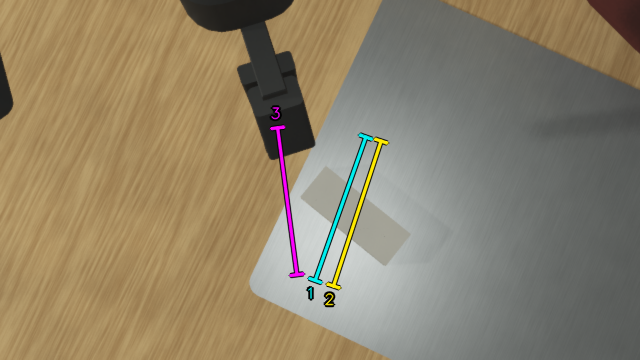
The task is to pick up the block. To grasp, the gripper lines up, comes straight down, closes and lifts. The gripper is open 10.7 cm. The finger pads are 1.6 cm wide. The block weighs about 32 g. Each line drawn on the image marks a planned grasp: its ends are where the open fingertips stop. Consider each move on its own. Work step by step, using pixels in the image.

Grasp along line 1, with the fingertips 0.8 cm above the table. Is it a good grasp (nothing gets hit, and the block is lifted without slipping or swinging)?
Open fingertips: (315, 280) and (365, 137)
Way in: clear.
The fingers overlap it by 0.9 cm from their tips.
Width at the pads: 3.3 cm
Once gripped, the pads press on it about 5° from head-on.
Weight: about 32 g
Center of mass: (354, 216), 1.2 cm horizontally from the middle of where it's gripped
The pads can hold that.
Answer: Yes

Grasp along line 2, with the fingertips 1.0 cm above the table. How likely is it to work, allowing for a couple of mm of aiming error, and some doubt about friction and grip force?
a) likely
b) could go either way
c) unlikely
Open fingertips: (333, 286) and (381, 141)
Way in: clear.
The fingers overlap it by 0.8 cm from their tips.
Width at the pads: 3.3 cm
Once gripped, the pads press on it about 10° from head-on.
Weight: about 32 g
Center of mass: (354, 216), 0.1 cm horizontally from the middle of where it's gripped
The pads can hold that.
Answer: a
